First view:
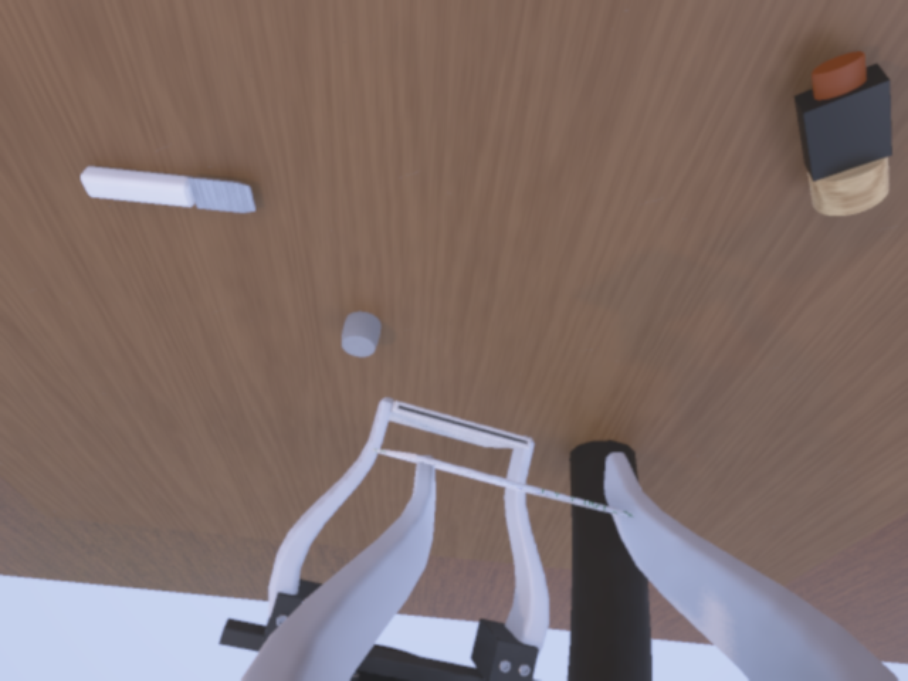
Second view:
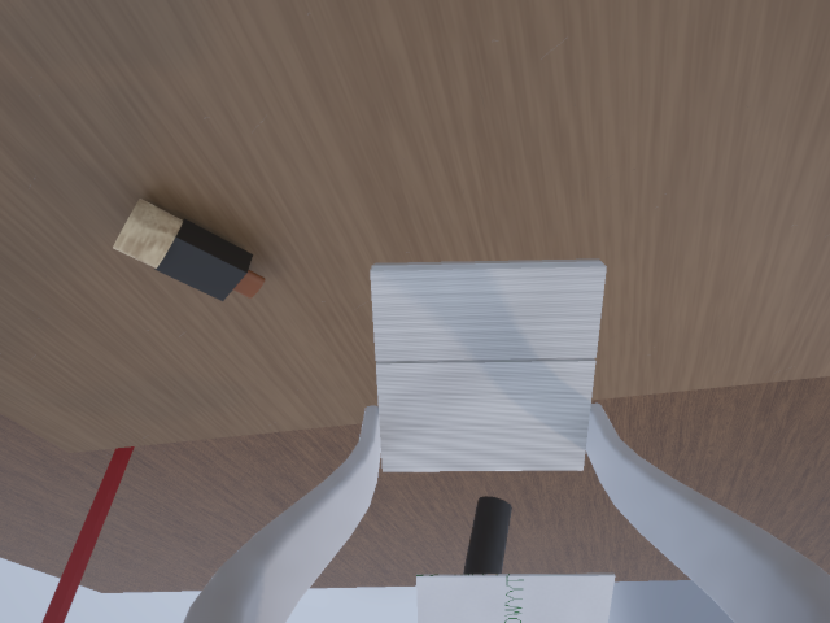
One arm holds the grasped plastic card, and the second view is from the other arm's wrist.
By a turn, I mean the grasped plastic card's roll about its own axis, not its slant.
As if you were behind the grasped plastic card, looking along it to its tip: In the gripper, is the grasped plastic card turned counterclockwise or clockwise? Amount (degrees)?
clockwise, 16°
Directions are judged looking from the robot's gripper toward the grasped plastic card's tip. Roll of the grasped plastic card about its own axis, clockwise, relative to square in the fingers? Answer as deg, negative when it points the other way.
16
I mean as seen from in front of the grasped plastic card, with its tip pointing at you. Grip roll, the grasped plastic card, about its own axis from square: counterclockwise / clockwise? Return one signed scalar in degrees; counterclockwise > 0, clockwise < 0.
16
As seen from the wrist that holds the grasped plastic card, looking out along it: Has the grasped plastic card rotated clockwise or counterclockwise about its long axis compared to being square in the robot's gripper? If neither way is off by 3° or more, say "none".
clockwise
